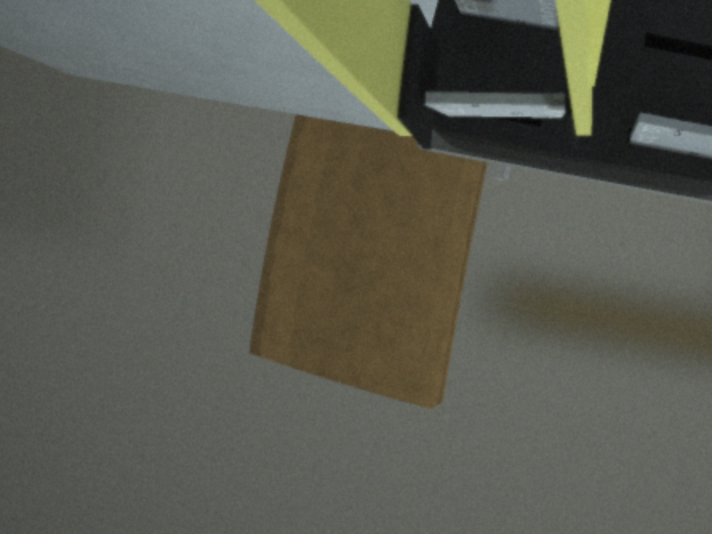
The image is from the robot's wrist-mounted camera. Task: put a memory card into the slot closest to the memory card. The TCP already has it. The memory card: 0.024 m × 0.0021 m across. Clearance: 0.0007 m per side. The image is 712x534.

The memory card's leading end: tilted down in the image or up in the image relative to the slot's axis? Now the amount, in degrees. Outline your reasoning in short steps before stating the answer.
Leading end at (504, 111)
30 mm back along its center line: (497, 99)
If it were straight, that would be at (487, 72)
The difference has a component of 27.2 px down in the image
At about 5.74 px/mm, that's 27.2 / 5.74 = 4.7 mm
Its back end leans asin(4.7 / 30) = 9° that way, so its leading end points up in the image
Answer: up, 9°
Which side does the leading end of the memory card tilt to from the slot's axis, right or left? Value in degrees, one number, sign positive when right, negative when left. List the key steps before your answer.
Leading end at (504, 111)
30 mm back along its center line: (497, 99)
If it were straight, that would be at (487, 72)
The difference has a component of 10.1 px right
At about 5.89 px/mm, that's 10.1 / 5.89 = 1.7 mm
Its back end leans asin(1.7 / 30) = 3° that way, so its leading end points left
Answer: -3
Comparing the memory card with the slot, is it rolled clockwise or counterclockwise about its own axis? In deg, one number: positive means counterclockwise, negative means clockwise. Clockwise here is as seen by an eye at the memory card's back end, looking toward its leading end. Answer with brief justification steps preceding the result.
Across its leading end, its midline runs from (448, 110) to (561, 112)
Matched to the slot, that would run from (449, 101) to (560, 122)
So it's rolled about 10° counterclockwise
Answer: 10
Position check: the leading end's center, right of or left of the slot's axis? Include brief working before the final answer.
Leading end at (504, 111), slot at (487, 109)
Gap along the axis ≈ 10.3 mm
Pushed straight in, it lands at (509, 121)
Its miss has a component of 22.1 px right
Scale that way ≈ 4.36 px/mm
Offset = 22.1 / 4.36 = 5.1 mm
Answer: right
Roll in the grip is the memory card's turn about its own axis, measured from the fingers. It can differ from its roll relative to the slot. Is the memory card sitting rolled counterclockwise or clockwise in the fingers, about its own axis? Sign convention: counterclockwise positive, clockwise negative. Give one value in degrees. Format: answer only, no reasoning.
-1
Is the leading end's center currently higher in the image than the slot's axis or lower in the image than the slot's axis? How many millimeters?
lower, 3.0 mm
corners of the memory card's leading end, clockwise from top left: (448, 106), (561, 107), (561, 117), (448, 115)
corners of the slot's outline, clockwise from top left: (436, 91), (543, 111), (540, 126), (432, 106)
